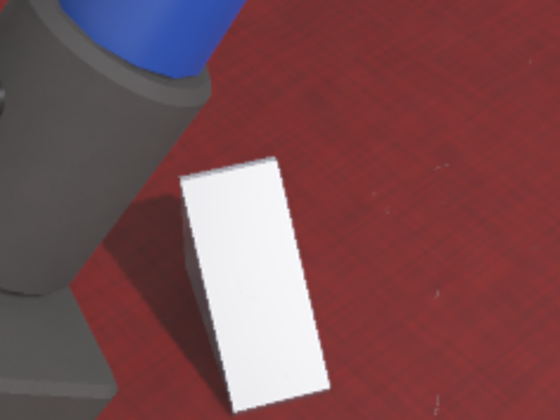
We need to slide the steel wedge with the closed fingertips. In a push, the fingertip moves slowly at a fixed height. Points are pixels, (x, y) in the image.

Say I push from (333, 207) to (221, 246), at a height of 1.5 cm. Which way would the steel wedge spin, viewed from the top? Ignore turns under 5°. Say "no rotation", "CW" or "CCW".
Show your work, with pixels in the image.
In the image, it goes mostly left.
The center of mass is at (246, 276).
The push's line passes above the center of mass.
Pushing left, above the center of mass, turns it counterclockwise.
Answer: CCW
